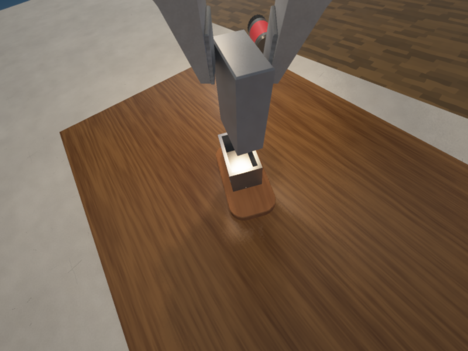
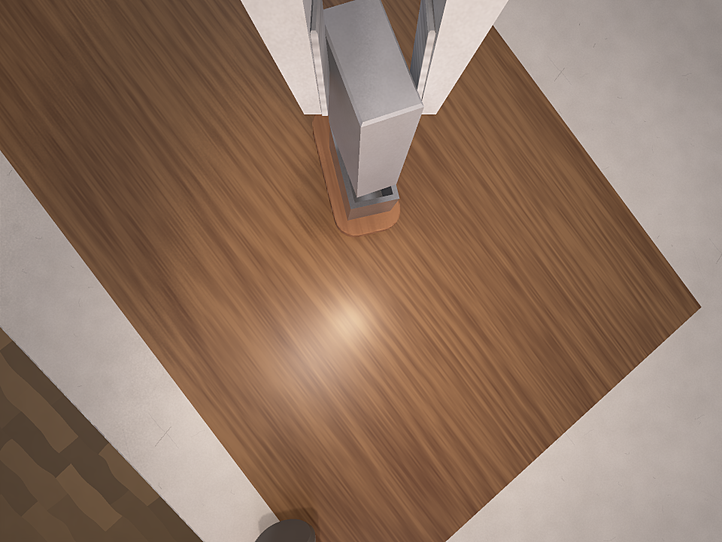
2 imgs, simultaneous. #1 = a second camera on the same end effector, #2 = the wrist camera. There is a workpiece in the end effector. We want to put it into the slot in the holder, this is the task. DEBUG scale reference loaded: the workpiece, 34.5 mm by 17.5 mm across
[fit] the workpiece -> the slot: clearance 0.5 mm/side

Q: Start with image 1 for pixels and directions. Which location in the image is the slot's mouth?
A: (238, 150)

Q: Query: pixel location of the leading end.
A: (240, 133)

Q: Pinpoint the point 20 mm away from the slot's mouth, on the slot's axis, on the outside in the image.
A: (235, 130)

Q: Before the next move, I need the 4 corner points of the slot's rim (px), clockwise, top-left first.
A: (221, 136), (244, 130), (257, 165), (232, 172)

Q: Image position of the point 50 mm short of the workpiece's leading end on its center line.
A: (240, 60)

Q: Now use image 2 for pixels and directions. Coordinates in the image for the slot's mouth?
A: (364, 161)

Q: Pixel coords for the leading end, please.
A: (362, 154)

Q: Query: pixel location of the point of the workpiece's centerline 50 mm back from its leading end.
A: (368, 68)

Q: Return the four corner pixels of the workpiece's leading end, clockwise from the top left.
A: (331, 125), (366, 113), (393, 183), (358, 196)

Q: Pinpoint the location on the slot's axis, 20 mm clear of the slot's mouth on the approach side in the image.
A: (370, 142)

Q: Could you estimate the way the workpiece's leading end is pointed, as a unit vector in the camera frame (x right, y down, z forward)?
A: [-0.03, 0.12, 0.99]

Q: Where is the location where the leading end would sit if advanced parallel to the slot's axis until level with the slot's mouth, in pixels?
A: (359, 167)

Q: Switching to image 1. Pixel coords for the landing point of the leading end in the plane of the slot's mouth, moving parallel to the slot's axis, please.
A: (242, 147)

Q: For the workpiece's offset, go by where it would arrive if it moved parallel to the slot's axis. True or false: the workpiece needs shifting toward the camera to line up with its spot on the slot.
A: True

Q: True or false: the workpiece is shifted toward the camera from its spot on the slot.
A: False

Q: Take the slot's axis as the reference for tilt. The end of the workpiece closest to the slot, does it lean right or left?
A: It leans left.

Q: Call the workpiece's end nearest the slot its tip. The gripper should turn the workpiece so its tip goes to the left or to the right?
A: So the tip goes to the right.

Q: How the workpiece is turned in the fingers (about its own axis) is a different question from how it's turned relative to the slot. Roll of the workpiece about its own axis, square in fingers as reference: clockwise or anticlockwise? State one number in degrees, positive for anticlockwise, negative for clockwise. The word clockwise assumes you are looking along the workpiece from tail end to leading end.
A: 20

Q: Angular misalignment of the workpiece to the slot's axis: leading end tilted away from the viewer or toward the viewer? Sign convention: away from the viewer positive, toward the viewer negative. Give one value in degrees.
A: 3

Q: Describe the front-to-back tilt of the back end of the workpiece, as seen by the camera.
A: Leaning toward the camera

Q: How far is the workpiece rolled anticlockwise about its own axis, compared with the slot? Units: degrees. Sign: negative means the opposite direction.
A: 6

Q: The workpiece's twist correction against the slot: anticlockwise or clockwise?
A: The twist correction is clockwise.

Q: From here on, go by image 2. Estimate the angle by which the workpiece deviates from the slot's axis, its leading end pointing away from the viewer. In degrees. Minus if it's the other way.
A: -2
